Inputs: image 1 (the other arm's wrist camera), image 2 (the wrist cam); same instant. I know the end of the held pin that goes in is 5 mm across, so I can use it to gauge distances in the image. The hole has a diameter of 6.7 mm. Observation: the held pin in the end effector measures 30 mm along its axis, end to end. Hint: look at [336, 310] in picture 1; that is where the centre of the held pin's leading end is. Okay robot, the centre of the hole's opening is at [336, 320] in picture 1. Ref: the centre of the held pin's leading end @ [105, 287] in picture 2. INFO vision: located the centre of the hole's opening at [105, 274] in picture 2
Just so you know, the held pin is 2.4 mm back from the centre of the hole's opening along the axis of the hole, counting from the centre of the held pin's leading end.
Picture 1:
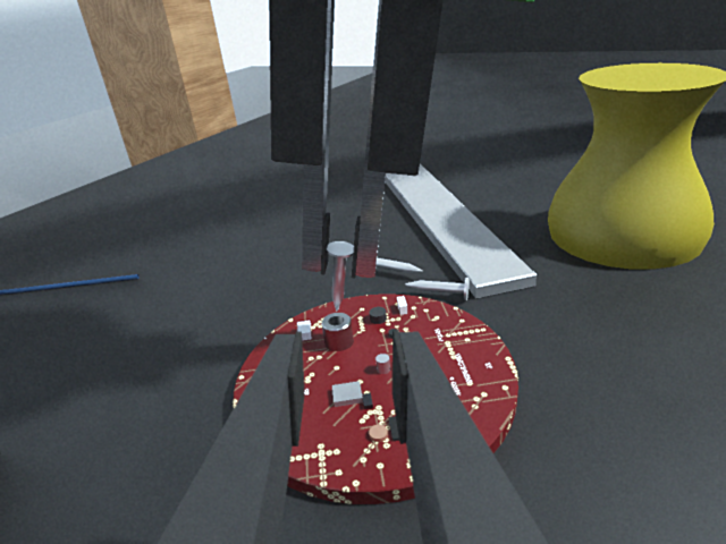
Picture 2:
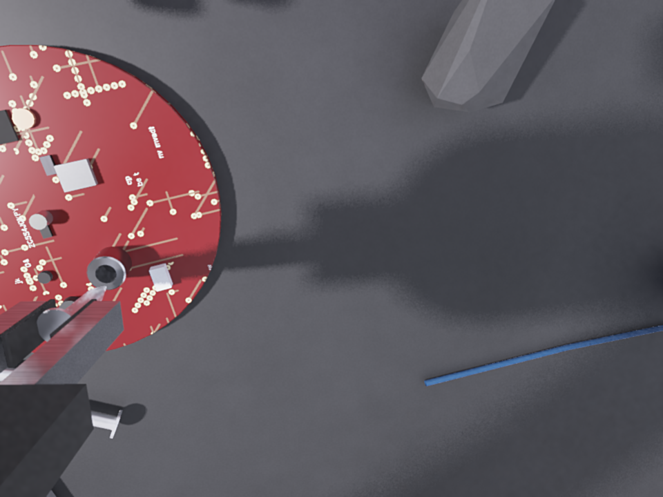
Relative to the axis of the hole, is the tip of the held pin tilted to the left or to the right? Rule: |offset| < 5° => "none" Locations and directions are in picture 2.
Right
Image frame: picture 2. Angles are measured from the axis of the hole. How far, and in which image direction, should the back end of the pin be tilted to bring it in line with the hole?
10° to the right
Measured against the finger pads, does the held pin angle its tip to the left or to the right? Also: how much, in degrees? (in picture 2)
0°
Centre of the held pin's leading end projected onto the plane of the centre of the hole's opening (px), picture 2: [107, 284]
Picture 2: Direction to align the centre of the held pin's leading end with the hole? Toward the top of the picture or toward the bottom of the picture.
Up
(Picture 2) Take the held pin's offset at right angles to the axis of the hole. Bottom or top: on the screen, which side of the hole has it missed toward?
bottom
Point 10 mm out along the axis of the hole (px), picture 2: [97, 285]
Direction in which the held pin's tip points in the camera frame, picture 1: [-0.07, 0.84, 0.54]
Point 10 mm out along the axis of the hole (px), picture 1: [333, 300]
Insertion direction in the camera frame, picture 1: [0.10, 0.86, 0.50]
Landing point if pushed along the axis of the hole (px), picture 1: [337, 315]
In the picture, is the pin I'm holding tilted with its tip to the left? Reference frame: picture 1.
Yes
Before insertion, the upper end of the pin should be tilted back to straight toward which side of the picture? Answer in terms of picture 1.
Left
